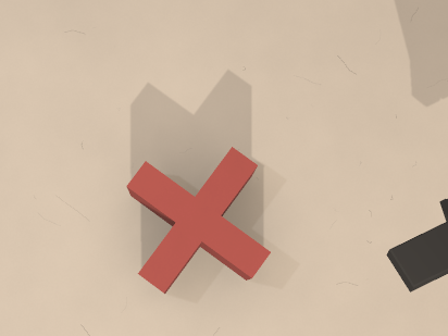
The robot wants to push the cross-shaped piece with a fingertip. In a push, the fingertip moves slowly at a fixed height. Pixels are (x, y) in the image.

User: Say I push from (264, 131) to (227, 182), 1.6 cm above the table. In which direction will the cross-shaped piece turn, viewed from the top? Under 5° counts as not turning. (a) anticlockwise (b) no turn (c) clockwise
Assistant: b
